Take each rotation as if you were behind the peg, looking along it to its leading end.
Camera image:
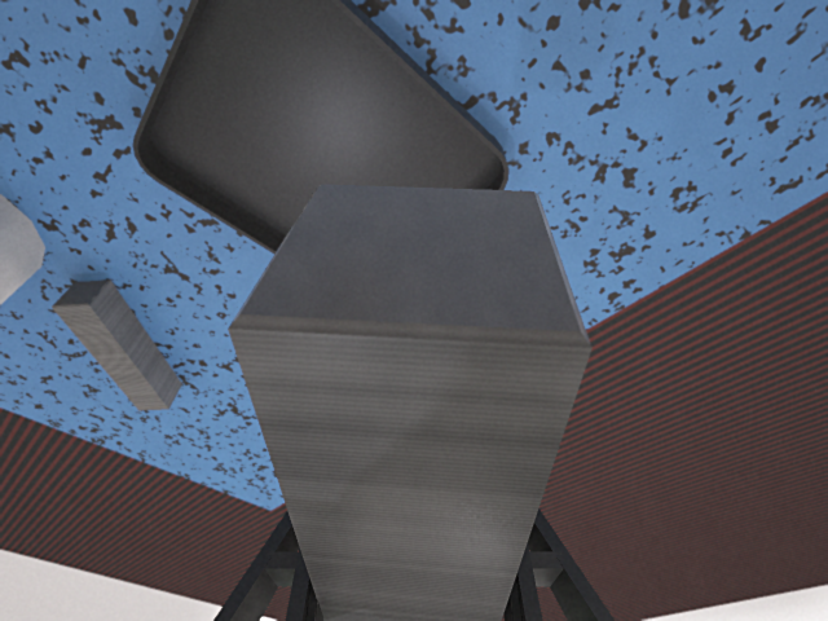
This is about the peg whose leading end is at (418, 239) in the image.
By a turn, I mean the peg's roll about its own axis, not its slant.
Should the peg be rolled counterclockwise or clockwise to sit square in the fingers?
Clockwise
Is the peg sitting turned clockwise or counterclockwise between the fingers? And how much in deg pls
4° counterclockwise
